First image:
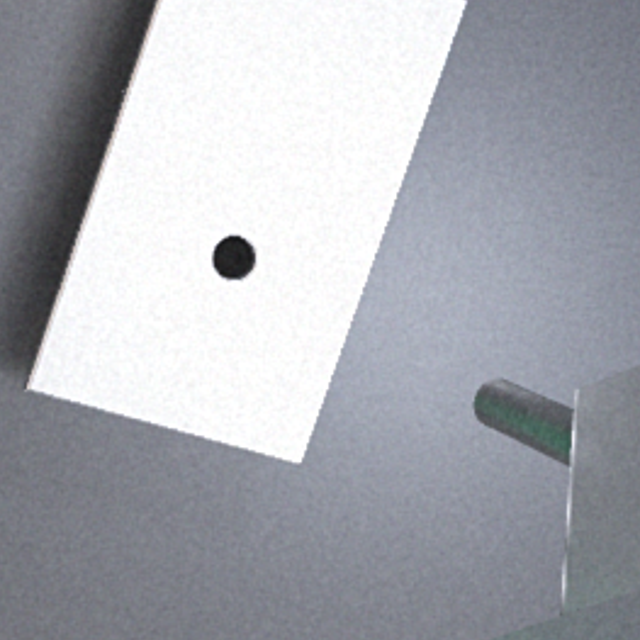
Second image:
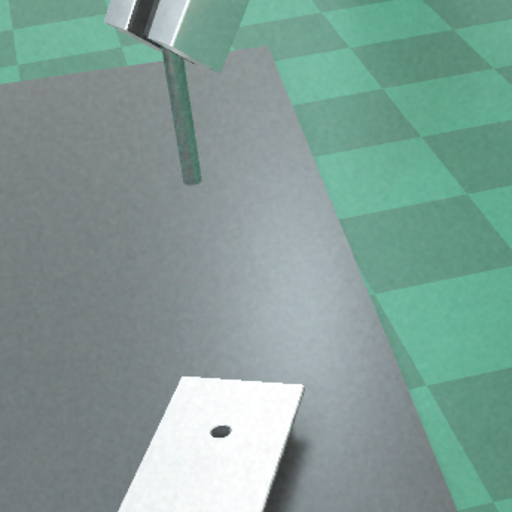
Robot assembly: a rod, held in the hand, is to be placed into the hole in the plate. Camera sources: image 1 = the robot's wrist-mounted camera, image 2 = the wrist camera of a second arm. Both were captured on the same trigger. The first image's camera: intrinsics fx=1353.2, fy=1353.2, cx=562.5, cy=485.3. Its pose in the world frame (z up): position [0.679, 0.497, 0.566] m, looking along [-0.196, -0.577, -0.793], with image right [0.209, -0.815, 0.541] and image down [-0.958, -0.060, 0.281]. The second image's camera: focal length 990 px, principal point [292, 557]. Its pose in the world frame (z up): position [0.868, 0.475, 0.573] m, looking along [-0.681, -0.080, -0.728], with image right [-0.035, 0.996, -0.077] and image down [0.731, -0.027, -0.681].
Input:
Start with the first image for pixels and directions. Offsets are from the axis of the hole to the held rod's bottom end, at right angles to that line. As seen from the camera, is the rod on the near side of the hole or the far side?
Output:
near
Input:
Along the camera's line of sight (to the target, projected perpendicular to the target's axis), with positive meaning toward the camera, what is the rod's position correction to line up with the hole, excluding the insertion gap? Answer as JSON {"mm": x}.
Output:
{"mm": -2.0}
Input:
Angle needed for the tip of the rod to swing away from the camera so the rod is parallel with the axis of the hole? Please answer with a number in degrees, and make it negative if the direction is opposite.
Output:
0.0
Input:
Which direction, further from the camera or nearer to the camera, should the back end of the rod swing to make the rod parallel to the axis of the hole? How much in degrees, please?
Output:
0.0 degrees
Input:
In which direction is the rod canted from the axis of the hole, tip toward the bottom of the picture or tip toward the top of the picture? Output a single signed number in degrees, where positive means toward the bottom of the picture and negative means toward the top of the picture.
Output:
0.0
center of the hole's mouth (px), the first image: [235, 258]
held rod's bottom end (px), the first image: [495, 402]
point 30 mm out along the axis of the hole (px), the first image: [335, 301]
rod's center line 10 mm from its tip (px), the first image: [562, 433]
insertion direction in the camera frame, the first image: [-0.54, -0.28, 0.79]
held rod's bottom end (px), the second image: [192, 181]
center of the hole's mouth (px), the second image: [220, 431]
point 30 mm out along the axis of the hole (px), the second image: [204, 335]
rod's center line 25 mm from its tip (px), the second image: [173, 60]
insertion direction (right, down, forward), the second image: [0.08, 0.68, 0.73]
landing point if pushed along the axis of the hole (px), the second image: [231, 425]
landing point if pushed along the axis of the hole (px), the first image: [211, 271]
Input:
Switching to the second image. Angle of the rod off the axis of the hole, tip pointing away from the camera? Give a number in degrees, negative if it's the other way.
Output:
0.0
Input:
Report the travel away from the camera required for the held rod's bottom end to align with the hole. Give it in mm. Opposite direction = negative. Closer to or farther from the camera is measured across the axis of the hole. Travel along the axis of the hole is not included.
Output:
-1.5
